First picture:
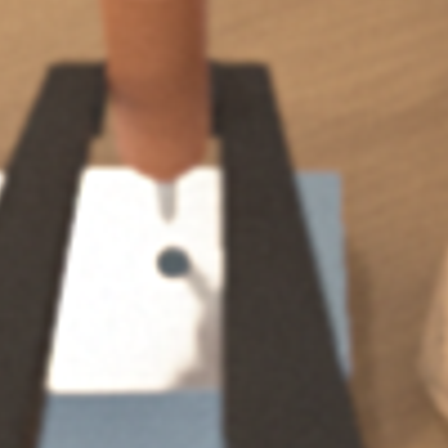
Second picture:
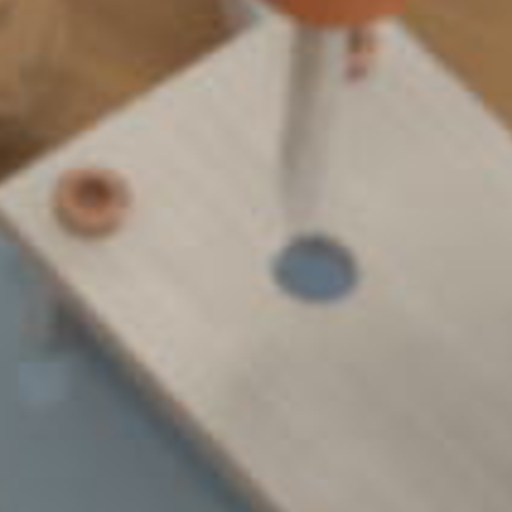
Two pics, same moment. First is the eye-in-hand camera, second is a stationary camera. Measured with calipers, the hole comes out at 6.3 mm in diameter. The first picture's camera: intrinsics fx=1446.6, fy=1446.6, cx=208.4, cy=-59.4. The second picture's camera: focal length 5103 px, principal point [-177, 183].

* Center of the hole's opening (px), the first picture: [172, 261]
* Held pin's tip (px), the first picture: [168, 226]
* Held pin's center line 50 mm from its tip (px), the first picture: [158, 77]
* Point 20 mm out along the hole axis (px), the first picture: [161, 212]
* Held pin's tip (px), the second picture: [295, 233]
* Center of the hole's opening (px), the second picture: [314, 266]
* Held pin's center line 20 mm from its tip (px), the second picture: [317, 60]
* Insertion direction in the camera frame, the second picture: [-0.04, 0.57, 0.82]
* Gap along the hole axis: 7.2 mm
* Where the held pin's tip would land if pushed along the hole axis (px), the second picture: [284, 288]
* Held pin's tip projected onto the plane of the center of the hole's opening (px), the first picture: [171, 243]
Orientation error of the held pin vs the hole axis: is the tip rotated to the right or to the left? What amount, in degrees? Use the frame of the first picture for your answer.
Left, 3°
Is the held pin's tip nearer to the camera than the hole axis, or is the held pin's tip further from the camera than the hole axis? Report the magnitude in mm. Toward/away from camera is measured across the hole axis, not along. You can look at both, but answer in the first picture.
Further, 3.0 mm
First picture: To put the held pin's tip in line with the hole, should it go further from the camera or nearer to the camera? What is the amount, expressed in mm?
Nearer, 3.0 mm
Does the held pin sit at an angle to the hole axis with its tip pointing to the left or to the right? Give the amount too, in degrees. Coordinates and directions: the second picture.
Right, 2°
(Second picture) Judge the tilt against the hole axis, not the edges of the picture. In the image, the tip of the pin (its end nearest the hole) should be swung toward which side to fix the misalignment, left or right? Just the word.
left
